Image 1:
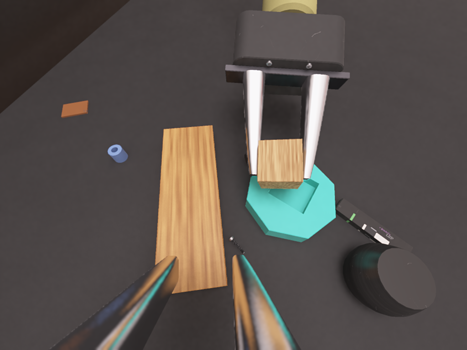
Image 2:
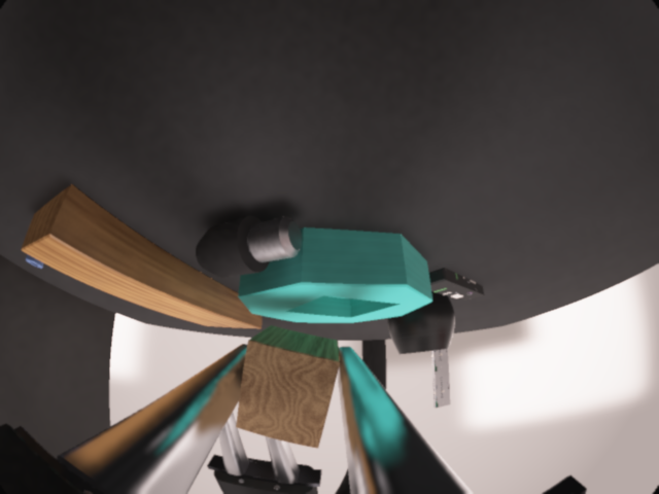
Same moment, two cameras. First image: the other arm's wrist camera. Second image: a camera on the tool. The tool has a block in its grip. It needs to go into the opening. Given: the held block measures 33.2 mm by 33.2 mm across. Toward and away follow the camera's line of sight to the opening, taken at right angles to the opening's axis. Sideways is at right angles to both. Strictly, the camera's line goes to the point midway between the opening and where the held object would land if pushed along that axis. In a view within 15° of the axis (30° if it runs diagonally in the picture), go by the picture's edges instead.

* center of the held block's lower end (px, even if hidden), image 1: [279, 171]
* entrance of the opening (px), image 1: [293, 188]
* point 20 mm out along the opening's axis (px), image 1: [300, 179]
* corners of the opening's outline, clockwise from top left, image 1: [285, 165], [319, 183], [303, 214], [267, 192]
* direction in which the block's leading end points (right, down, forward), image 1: [0.22, 0.21, 0.95]
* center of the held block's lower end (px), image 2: [299, 340]
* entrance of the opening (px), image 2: [340, 309]
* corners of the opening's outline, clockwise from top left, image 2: [285, 311], [325, 295], [401, 303], [350, 317]
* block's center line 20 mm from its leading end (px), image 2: [290, 383]
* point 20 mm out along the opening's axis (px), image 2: [341, 352]
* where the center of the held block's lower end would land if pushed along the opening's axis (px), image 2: [299, 305]
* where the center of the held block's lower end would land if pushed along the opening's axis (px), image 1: [275, 178]
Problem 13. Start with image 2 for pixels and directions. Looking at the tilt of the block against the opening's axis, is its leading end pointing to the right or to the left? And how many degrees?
12° right
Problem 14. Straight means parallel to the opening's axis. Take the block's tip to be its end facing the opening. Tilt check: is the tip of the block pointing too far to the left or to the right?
right
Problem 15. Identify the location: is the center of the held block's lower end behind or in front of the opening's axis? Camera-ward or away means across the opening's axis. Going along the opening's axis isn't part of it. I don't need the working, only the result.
in front
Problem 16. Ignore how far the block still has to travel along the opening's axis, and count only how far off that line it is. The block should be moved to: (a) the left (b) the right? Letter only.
b
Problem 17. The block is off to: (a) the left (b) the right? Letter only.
a
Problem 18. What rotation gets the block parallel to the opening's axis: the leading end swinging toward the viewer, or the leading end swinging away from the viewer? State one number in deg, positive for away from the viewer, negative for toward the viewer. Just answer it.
17
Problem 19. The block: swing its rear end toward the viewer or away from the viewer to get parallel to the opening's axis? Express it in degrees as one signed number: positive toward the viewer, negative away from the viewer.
17
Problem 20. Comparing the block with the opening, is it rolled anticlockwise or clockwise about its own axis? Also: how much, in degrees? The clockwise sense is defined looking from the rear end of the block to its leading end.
30° anticlockwise
